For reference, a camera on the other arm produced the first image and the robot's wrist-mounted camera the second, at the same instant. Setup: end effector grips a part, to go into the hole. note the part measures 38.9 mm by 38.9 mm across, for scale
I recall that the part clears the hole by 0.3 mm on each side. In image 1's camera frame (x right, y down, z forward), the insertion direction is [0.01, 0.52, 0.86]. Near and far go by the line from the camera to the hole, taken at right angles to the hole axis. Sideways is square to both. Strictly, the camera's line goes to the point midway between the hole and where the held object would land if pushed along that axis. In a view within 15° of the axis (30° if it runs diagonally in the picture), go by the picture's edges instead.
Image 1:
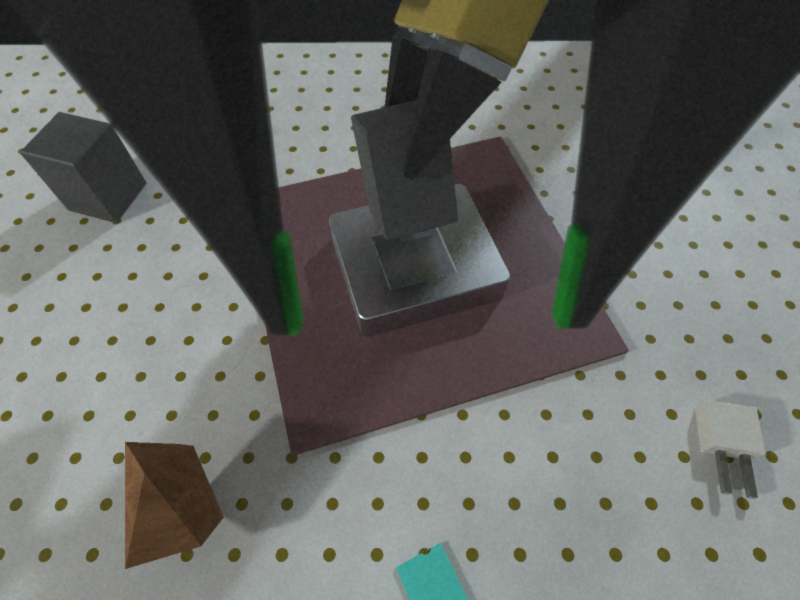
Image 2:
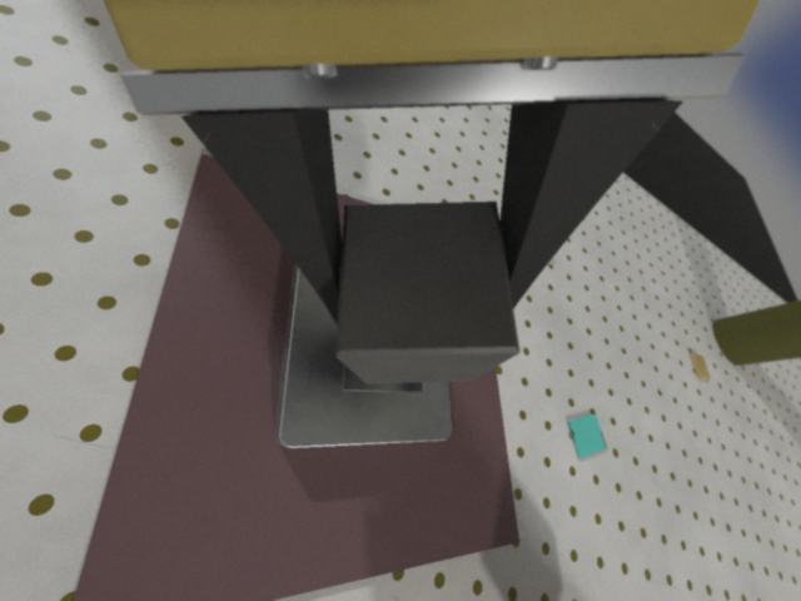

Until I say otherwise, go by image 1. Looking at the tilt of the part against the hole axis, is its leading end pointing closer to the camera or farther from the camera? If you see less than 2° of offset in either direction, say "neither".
Closer
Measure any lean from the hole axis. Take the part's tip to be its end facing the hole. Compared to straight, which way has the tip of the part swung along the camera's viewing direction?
Toward the camera
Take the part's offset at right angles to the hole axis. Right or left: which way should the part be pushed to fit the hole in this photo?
It should be pushed to the right.
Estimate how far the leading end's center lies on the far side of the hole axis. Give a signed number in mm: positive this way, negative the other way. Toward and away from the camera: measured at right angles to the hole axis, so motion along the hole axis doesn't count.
0.4
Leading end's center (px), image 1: (412, 218)
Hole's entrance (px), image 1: (412, 253)
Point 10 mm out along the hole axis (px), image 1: (413, 243)
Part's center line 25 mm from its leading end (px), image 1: (405, 174)
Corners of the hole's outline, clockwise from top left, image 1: (372, 235), (433, 220), (455, 271), (390, 288)
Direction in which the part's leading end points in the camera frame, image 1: [0.16, 0.82, 0.54]
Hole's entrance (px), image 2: (386, 348)
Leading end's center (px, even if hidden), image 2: (416, 332)
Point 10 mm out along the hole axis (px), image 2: (394, 343)
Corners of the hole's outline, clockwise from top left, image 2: (348, 304), (419, 314), (423, 391), (344, 389)
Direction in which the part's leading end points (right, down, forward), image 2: [0.02, 0.35, 0.93]
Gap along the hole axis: 32.0 mm
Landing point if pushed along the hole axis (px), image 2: (384, 349)
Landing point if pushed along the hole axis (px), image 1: (411, 252)
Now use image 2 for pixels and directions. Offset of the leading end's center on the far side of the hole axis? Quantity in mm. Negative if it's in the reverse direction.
-1.0
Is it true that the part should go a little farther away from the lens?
Yes
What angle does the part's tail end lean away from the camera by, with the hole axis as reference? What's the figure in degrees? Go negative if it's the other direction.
-24
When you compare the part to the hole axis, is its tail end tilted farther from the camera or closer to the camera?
Closer
